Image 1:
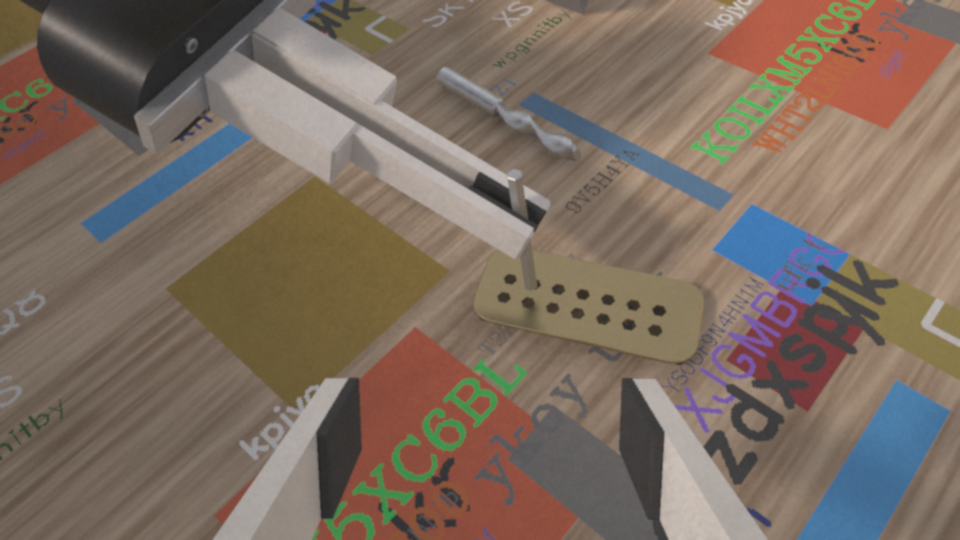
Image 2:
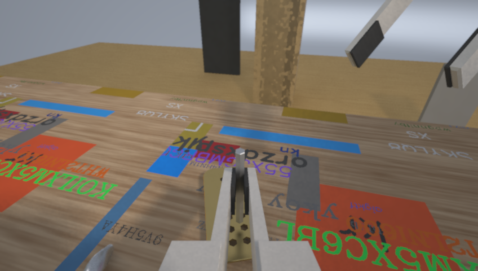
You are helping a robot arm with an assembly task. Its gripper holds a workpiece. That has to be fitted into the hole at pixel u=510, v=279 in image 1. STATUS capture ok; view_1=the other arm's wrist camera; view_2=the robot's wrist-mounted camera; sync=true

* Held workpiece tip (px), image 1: (531, 286)
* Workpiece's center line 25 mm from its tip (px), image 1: (524, 243)
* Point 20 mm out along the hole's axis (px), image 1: (508, 248)
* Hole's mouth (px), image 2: (233, 242)
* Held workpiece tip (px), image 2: (239, 220)
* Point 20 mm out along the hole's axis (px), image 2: (232, 221)
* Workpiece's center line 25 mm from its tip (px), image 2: (239, 195)
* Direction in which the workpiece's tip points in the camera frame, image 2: [0.00, 0.81, 0.59]
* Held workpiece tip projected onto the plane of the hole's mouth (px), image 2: (239, 227)
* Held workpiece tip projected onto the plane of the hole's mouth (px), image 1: (531, 296)

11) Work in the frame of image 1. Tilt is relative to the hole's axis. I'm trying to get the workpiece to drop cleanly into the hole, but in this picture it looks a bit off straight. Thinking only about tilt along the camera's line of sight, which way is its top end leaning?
Away from the camera

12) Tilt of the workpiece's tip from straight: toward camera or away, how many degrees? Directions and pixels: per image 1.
Toward, 2°

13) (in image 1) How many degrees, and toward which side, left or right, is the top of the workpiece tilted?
4 degrees, left

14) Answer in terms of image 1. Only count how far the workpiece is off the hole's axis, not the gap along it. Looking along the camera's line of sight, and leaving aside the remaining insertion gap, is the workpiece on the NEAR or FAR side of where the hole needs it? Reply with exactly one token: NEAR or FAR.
NEAR

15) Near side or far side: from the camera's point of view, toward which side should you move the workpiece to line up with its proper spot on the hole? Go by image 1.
Far side

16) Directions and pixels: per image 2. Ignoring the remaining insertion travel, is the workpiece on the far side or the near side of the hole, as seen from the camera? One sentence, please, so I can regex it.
It is on the far side.
